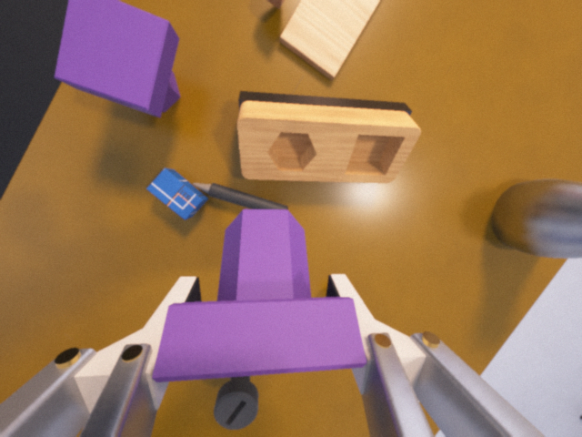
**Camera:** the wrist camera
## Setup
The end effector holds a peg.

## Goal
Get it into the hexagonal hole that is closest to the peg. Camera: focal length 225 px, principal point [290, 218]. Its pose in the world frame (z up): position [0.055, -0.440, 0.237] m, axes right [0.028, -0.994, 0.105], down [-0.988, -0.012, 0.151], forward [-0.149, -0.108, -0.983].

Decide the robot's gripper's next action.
Tilt the peg's rear end 6.5 degrees toward the viewer, pivoting on its tip. Shift the peg 18.7 mm to the right and 12.6 mm away from the viewer. Then guide it straight in.

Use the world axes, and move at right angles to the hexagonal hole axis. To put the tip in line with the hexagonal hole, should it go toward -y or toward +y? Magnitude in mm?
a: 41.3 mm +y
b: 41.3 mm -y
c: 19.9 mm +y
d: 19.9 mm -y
d

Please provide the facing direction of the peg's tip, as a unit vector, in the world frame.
[0.74, 0.01, -0.67]

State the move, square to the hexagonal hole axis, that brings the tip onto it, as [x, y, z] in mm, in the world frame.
[-8.0, -19.9, -7.0]

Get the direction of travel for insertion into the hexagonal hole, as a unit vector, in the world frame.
[0.66, 0.00, -0.75]
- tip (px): [265, 227]
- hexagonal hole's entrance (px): [292, 153]
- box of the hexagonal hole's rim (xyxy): [268, 132, 316, 171]
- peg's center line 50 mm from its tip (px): [265, 340]
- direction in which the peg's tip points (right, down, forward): [-0.06, -0.83, 0.55]
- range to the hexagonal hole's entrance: 18.3 cm
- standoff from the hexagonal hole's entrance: 82.0 mm
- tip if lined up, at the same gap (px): [302, 239]
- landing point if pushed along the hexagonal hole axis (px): [266, 139]
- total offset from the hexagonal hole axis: 22.6 mm
